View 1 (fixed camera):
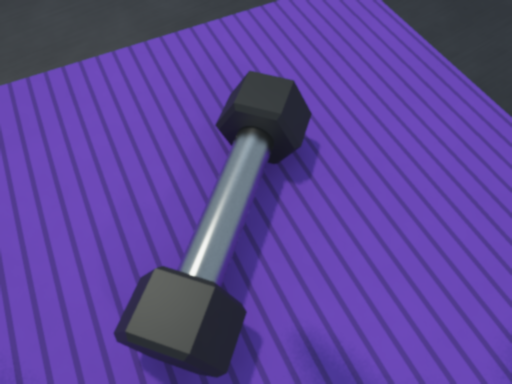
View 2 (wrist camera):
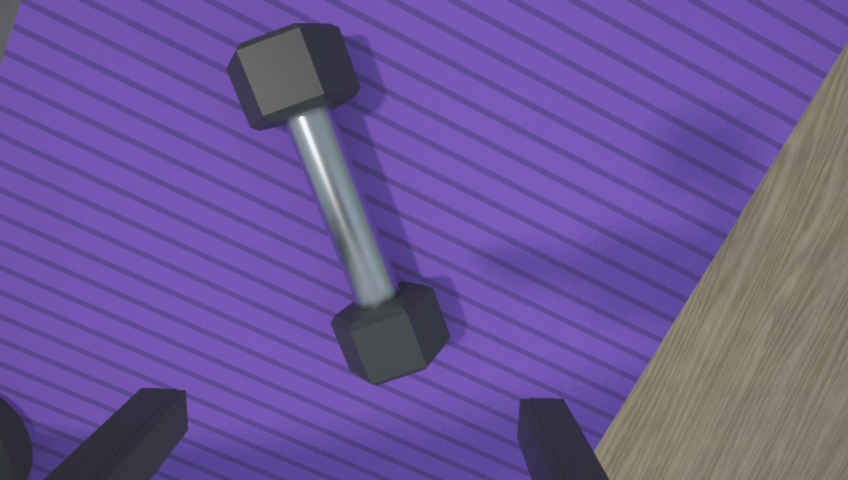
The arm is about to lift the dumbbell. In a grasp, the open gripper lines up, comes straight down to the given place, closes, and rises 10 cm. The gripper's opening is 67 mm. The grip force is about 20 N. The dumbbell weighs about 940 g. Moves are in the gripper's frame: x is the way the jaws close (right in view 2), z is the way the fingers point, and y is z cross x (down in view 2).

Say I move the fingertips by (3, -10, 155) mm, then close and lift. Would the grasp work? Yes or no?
No

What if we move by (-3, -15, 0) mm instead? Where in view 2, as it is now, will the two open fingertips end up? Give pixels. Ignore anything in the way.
(171, 339) and (511, 348)
